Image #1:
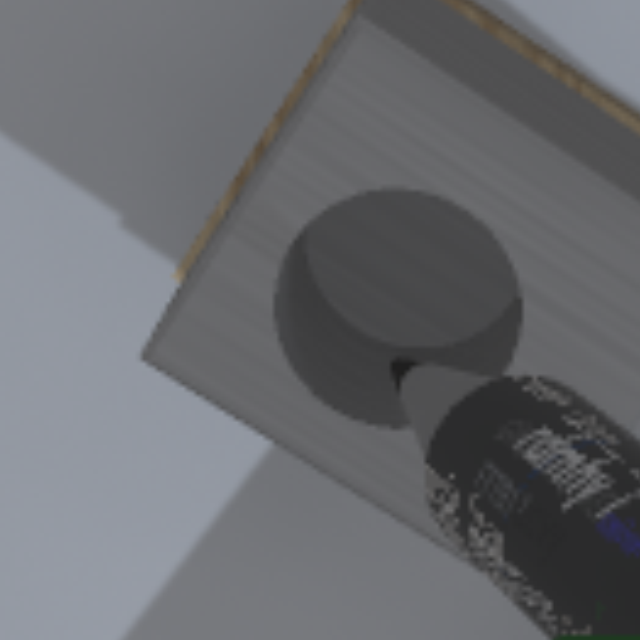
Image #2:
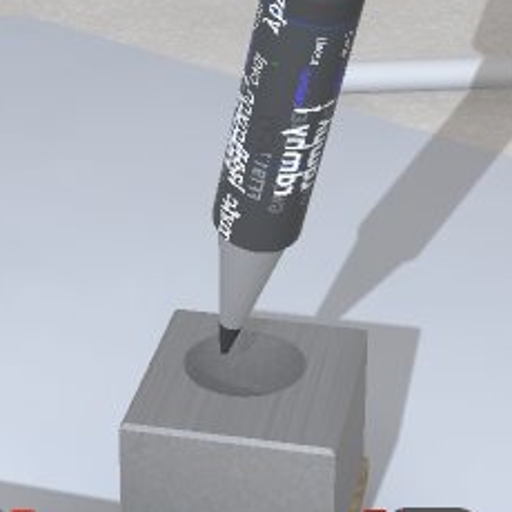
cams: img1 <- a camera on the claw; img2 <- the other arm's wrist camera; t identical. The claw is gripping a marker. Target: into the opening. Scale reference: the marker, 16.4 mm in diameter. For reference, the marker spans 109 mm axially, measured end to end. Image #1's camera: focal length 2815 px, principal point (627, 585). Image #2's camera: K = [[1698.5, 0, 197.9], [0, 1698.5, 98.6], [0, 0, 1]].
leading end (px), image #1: (398, 365)
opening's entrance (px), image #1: (398, 310)
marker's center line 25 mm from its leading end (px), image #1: (475, 433)
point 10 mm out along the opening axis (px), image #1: (390, 339)
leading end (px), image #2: (224, 350)
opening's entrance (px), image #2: (244, 362)
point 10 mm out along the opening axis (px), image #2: (245, 318)
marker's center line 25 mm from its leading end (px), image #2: (246, 263)
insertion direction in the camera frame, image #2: [0.01, 0.92, 0.39]
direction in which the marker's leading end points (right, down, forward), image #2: [-0.15, 0.74, 0.65]
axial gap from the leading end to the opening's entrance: 4 mm
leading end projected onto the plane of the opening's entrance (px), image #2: (224, 367)
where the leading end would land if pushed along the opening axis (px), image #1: (401, 354)
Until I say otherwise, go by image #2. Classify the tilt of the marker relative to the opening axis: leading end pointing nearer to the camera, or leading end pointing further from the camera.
further
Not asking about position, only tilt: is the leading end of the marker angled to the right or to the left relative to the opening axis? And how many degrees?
9° left
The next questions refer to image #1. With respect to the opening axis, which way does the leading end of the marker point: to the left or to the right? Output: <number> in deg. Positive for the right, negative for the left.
-19
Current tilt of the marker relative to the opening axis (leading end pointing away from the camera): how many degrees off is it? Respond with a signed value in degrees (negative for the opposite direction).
8
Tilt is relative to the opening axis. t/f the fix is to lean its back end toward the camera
false
